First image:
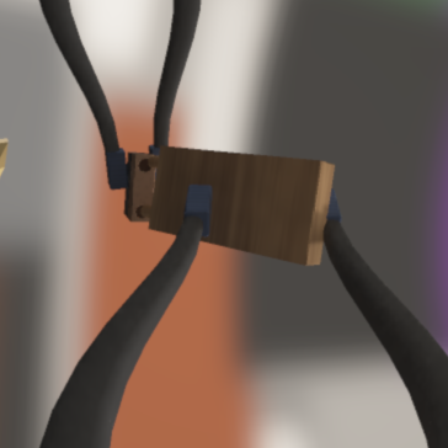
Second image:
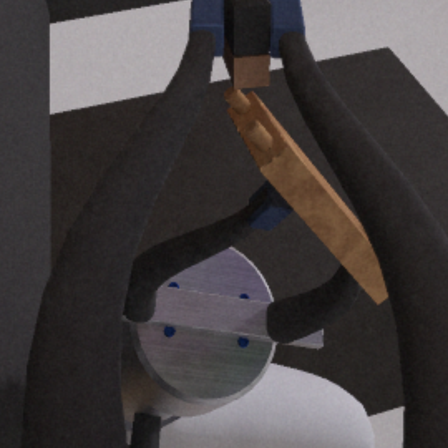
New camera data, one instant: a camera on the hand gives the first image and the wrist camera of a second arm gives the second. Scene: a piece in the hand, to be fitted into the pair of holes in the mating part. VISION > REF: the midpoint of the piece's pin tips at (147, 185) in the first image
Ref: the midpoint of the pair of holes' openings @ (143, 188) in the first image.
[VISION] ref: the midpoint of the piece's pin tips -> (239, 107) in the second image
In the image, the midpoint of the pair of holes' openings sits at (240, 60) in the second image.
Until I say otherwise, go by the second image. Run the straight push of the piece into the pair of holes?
Not yet. Swing the piece's back end 33° left and 8° towards the camera, pivoting on its tip. Turn it 6° counterclockwise, as seen from its back end. Shift the piece 3 mm away from the camera. Then slide it straight in.

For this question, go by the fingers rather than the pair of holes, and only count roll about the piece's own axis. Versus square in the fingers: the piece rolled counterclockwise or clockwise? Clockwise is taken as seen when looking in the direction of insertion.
Clockwise
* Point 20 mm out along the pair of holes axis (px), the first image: (152, 194)
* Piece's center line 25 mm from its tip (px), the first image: (194, 193)
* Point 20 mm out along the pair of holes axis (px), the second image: (239, 121)
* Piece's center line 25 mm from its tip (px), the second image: (285, 162)
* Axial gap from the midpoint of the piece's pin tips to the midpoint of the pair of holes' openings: 14 mm
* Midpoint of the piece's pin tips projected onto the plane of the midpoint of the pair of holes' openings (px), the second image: (239, 65)
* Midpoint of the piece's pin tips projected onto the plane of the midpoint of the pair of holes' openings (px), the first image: (142, 182)
